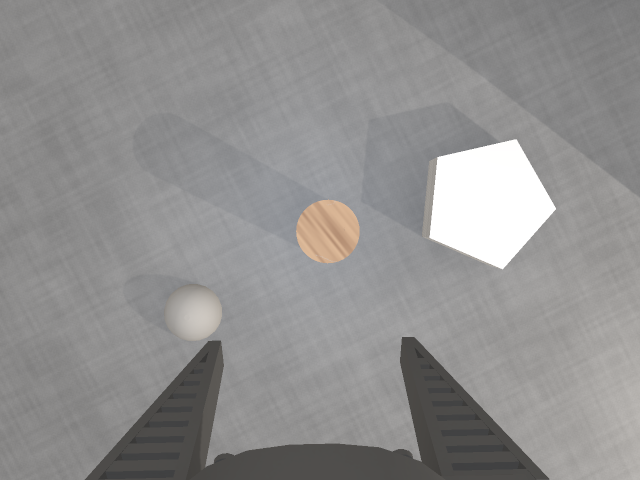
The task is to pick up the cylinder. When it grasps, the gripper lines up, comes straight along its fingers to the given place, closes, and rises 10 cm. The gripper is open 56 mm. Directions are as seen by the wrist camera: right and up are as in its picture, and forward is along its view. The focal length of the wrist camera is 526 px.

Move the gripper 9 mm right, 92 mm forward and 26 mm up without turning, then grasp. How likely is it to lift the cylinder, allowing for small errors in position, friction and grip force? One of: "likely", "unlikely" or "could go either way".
could go either way

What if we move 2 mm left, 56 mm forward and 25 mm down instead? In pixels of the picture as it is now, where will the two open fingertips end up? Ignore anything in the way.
(241, 383) and (375, 380)

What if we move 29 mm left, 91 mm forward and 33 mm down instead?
(197, 379) and (313, 377)

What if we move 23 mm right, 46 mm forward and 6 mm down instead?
(300, 342) and (439, 340)

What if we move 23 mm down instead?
(222, 427) and (400, 423)

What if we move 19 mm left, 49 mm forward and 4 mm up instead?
(197, 317) and (334, 315)

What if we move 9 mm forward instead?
(227, 347) and (396, 343)

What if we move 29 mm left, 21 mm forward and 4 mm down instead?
(149, 351) and (308, 348)
